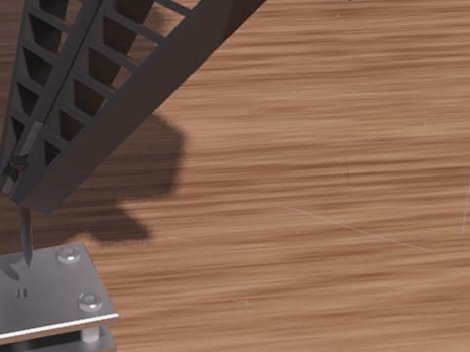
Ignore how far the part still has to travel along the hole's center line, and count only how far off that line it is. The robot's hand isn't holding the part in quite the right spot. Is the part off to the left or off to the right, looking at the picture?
It's off to the right.

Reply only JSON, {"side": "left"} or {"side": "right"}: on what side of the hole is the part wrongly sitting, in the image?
{"side": "right"}

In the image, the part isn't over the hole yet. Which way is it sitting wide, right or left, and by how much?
Right, 1.6 mm

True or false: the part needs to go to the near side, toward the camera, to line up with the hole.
True

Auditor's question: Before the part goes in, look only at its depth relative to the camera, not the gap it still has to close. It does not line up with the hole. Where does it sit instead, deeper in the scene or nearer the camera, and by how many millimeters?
Deeper in the scene, 0.9 mm

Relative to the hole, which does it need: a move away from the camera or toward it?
toward

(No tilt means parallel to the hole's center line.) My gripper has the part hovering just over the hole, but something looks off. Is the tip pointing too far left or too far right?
Too far right.

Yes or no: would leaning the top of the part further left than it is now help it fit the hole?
no

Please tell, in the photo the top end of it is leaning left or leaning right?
left

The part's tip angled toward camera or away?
toward

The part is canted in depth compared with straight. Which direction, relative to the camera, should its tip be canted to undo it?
Away from the camera

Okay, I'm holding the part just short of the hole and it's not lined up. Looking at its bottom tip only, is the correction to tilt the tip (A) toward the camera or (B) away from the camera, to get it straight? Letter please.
B
